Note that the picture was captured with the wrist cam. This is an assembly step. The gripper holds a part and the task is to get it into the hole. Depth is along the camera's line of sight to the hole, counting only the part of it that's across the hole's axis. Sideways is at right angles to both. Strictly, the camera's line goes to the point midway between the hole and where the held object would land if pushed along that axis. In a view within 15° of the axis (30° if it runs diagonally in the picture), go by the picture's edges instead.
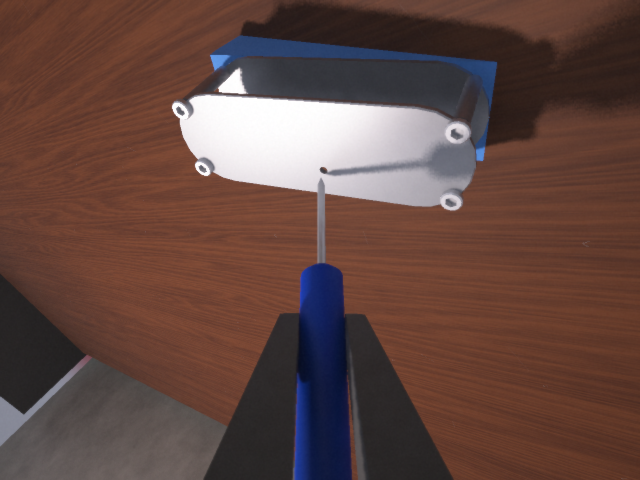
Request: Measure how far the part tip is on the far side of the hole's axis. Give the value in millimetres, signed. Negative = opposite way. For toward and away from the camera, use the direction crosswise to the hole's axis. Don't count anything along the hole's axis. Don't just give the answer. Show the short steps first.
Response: Tip at [321, 178], hole at [323, 170]
Gap along the axis ≈ 1.8 mm
Pushed straight in, it lands at [323, 174]
Its miss has a component of 4.0 px away from the camera
Scale that way ≈ 2.28 px/mm
Offset = 4.0 / 2.28 = 1.8 mm
Final answer: 1.8
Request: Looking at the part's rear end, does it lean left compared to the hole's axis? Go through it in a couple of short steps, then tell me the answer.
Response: Tip at [321, 178]
50 mm back along its center line: [322, 308]
If it were straight, that would be at [248, 294]
The difference has a component of 68.5 px right
At about 3.95 px/mm, that's 68.5 / 3.95 = 17.3 mm
Its rear end leans asin(17.3 / 50) = 20° that way, so its tip points left
Final answer: No
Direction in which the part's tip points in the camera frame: [0.00, -0.75, 0.66]
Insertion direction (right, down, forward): [0.37, -0.69, 0.62]
